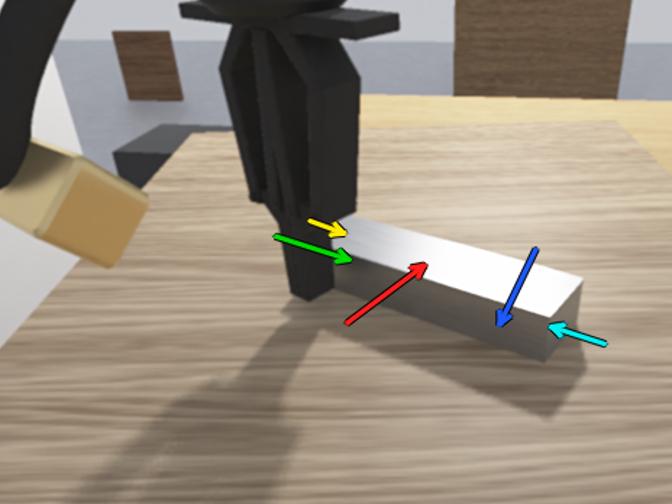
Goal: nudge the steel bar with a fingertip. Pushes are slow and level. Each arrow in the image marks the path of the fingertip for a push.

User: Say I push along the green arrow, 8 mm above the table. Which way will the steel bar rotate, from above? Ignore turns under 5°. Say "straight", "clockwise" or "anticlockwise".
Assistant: straight
